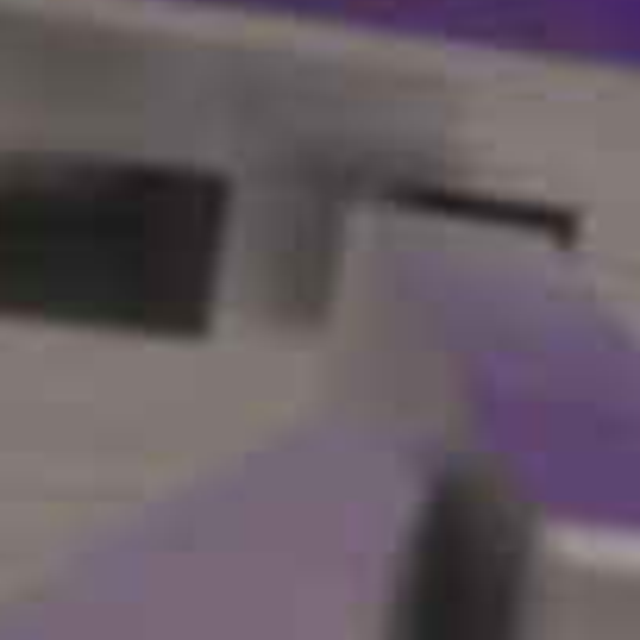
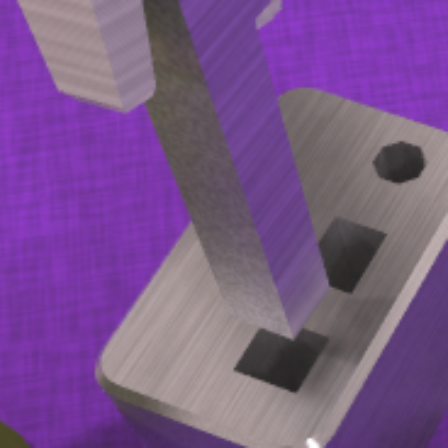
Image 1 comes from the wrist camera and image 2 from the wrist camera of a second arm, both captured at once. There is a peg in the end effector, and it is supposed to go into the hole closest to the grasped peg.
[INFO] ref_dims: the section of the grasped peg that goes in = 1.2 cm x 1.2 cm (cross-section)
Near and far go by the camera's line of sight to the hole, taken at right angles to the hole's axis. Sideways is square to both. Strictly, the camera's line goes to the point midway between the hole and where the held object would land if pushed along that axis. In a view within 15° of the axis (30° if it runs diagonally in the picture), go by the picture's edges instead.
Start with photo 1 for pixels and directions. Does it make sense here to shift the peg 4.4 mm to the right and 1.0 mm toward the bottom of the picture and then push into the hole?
No. Tilt the peg's back end 4° to the right, pivoting on its tip. Then make that move, and slide it straight in.
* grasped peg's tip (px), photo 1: (433, 316)
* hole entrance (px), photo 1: (471, 290)
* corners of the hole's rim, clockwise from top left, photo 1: (391, 182), (582, 208), (549, 395), (360, 373)
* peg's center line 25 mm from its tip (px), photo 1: (499, 422)
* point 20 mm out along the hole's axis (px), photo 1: (549, 369)
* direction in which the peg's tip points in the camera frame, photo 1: [-0.28, -0.30, 0.91]
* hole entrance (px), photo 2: (281, 353)
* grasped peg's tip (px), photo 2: (280, 301)
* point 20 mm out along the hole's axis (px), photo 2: (248, 282)
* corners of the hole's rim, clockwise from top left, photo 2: (267, 315), (329, 337), (296, 393), (232, 370)
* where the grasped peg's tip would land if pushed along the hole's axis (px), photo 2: (294, 333)
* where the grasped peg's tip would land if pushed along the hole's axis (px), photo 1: (402, 281)
